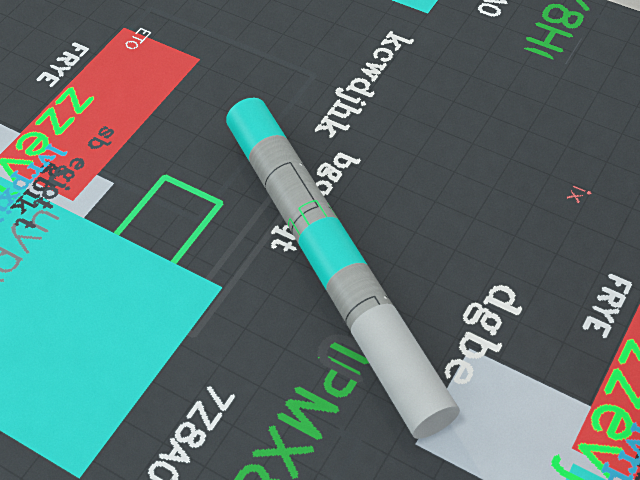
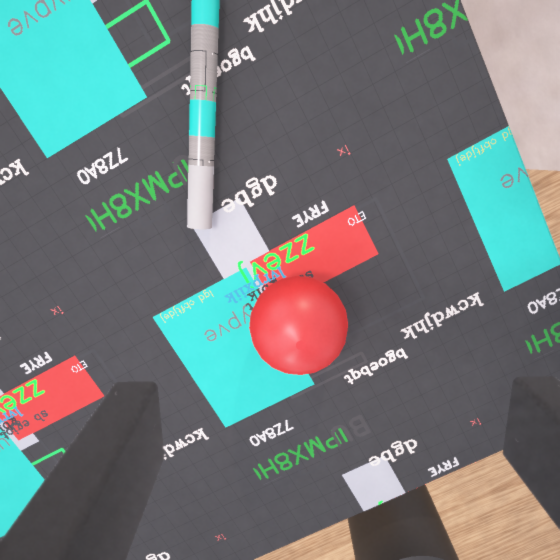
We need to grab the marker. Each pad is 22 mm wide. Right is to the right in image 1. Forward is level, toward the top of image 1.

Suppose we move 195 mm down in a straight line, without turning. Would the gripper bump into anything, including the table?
No.
